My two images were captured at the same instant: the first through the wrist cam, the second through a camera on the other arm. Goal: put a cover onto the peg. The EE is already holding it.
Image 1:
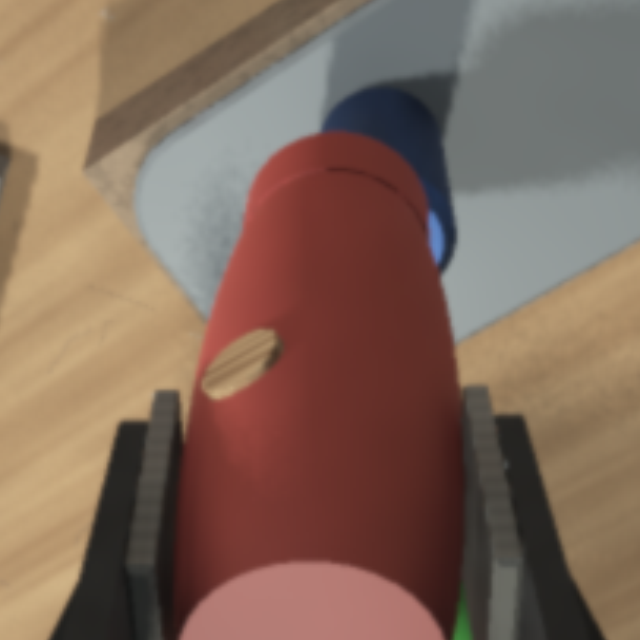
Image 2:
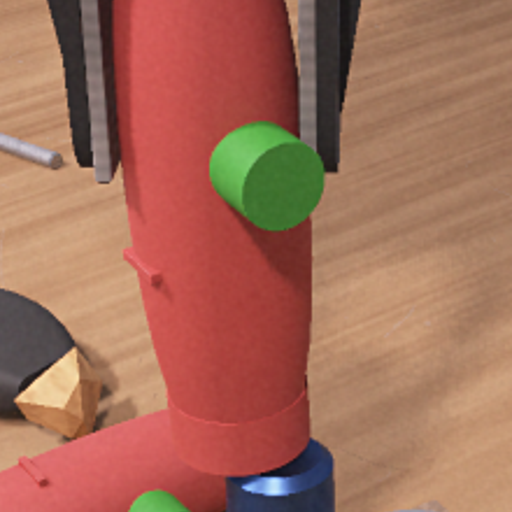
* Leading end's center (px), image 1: [337, 217]
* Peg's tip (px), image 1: [386, 244]
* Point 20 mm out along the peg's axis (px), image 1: [393, 331]
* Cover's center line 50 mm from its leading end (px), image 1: [322, 495]
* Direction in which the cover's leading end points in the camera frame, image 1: [0.01, -0.62, 0.79]
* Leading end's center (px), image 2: [242, 436]
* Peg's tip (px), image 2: [278, 453]
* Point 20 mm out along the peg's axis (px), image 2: [273, 332]
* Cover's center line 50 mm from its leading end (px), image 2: [210, 117]
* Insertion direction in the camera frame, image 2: [-0.02, 0.85, 0.53]
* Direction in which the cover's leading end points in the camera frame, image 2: [0.01, 0.83, 0.56]
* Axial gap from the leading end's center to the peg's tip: 0.6 mm
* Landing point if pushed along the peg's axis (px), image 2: [242, 440]
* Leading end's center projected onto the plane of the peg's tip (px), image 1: [337, 215]
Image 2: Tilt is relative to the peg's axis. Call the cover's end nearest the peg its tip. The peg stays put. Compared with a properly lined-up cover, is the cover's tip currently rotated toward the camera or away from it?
The tip is rotated 2° away from the camera.
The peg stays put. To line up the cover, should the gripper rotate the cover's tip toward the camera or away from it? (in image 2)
Rotate the tip 2° toward the camera.
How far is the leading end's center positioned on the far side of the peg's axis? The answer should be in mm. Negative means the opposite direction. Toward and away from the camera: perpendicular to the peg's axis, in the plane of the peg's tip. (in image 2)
4.1
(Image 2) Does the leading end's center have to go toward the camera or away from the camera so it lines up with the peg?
Toward
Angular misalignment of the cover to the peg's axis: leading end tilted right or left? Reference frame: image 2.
Right
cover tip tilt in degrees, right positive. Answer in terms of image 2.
2
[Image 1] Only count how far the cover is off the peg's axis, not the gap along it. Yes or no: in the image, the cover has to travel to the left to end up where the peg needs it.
No
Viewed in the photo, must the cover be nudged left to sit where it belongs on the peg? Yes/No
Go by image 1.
No
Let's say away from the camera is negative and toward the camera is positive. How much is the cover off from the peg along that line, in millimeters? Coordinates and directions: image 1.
+3.7 mm
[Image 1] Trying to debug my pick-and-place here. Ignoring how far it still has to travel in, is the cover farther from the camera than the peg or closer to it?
Closer
